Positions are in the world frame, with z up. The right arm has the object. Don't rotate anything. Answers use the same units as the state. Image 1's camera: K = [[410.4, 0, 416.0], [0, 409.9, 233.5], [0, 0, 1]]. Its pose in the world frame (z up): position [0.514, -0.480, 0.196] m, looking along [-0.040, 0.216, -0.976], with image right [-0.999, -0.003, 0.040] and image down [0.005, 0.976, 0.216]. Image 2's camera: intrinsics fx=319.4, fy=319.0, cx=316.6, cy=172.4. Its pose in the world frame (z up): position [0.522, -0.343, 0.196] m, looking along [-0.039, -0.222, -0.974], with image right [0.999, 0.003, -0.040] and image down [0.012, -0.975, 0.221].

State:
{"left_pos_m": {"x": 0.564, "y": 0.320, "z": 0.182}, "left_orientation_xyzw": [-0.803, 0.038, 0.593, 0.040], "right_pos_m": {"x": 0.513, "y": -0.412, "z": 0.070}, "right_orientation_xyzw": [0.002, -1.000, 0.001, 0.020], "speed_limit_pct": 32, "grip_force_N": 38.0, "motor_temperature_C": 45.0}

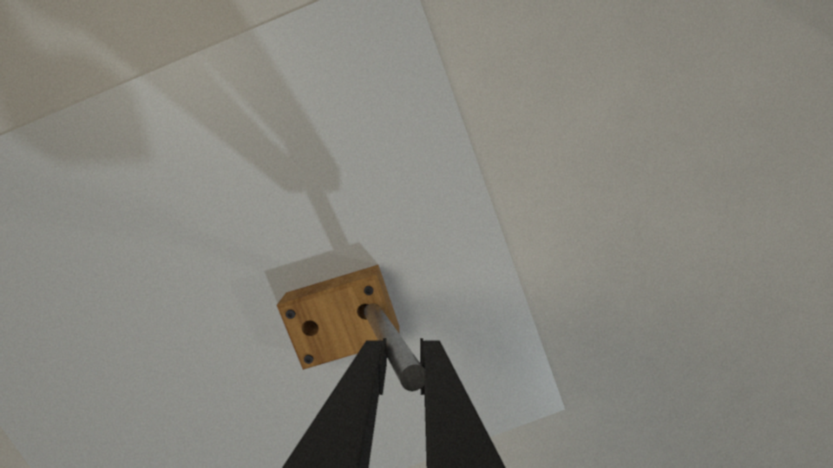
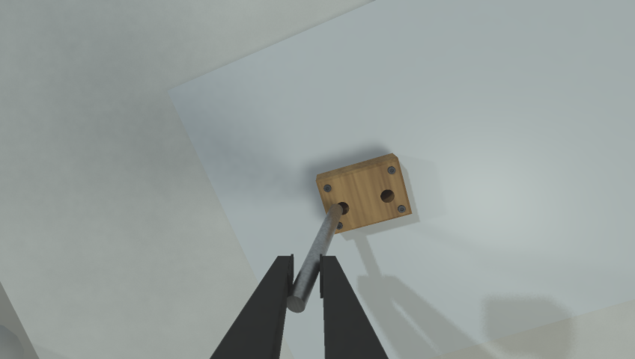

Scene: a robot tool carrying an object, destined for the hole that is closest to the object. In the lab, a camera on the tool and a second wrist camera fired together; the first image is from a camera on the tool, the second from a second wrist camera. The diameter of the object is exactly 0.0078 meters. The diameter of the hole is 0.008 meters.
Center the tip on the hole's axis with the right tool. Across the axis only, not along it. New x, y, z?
{"x": 0.516, "y": -0.412, "z": 0.070}
